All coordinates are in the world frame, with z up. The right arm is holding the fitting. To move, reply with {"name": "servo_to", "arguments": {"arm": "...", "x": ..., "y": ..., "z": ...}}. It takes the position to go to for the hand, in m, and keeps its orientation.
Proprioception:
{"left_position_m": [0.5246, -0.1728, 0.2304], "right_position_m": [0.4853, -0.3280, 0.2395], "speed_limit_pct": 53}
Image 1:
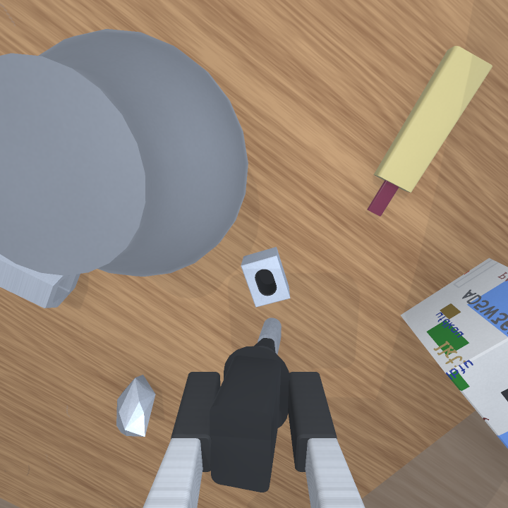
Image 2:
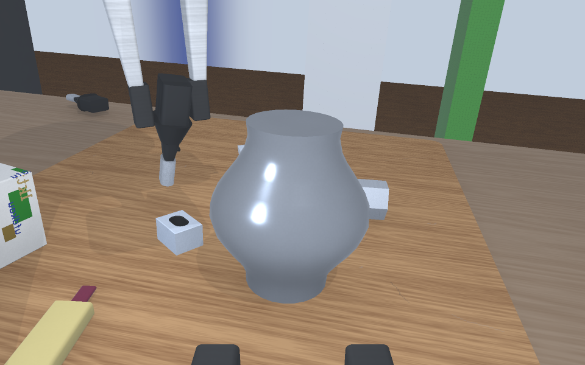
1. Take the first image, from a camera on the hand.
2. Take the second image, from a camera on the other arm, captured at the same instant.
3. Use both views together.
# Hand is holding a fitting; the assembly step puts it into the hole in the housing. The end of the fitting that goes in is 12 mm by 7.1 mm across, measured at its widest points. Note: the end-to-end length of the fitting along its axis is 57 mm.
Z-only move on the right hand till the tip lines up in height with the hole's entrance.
{"name": "servo_to", "arguments": {"arm": "right", "x": 0.4853, "y": -0.3280, "z": 0.2206}}
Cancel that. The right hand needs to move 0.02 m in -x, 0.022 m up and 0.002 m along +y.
{"name": "servo_to", "arguments": {"arm": "right", "x": 0.4653, "y": -0.3260, "z": 0.2615}}
